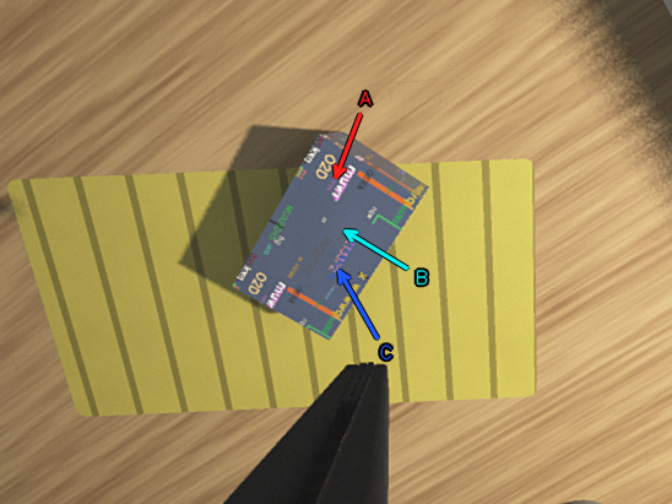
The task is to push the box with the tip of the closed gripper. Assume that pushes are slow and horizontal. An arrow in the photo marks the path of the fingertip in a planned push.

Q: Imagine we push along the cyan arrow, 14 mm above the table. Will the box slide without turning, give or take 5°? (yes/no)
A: yes

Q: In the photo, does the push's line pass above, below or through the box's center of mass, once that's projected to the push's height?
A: Through it

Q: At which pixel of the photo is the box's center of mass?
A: (336, 233)

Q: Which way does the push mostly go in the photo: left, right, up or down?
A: left

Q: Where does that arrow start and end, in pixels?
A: From (406, 268) to (345, 231)
